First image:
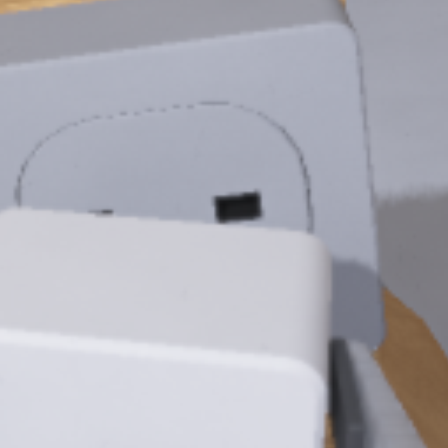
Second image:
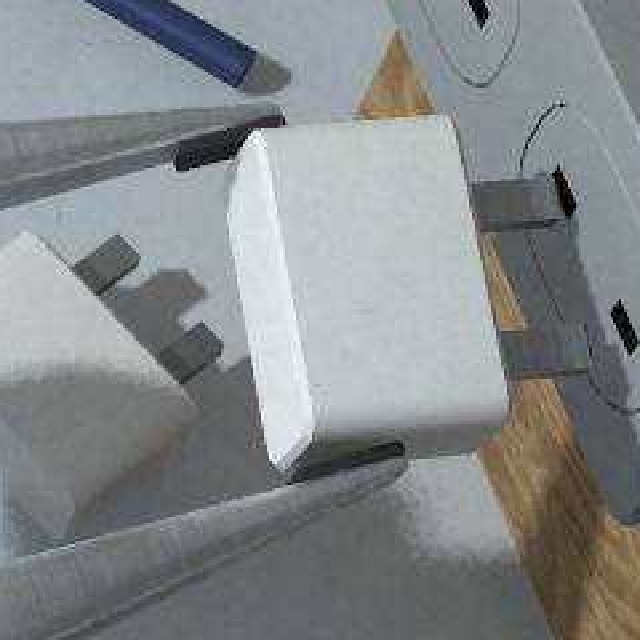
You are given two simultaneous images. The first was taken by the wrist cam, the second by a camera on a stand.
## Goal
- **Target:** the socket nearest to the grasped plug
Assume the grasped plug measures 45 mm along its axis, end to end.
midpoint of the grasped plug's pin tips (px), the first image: x=174, y=231
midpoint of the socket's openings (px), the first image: x=164, y=216
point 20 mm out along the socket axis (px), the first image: x=165, y=287
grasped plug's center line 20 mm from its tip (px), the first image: x=152, y=307
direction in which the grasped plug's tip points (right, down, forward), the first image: [0.17, -0.38, 0.91]
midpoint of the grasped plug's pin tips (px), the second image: x=571, y=274
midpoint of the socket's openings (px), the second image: x=593, y=259
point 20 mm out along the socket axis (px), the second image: x=462, y=289
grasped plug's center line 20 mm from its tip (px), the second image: x=433, y=286
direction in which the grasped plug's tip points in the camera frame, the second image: [0.99, -0.08, 0.08]
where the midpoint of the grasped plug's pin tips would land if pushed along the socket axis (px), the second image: x=596, y=269
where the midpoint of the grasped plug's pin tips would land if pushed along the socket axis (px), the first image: x=174, y=218
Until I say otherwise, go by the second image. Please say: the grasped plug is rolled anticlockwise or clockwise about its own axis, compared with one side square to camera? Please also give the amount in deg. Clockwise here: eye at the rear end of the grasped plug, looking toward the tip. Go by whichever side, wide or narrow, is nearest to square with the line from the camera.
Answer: anticlockwise, 16 degrees
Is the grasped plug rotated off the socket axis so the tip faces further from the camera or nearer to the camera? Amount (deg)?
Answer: nearer, 4 degrees
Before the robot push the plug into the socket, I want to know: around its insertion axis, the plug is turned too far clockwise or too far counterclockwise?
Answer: Too far clockwise
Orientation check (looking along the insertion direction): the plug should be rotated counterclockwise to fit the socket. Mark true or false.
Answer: True
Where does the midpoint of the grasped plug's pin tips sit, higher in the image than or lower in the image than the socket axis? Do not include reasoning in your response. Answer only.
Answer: lower
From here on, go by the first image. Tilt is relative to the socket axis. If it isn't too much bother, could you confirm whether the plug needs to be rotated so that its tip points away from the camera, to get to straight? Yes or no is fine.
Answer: Yes
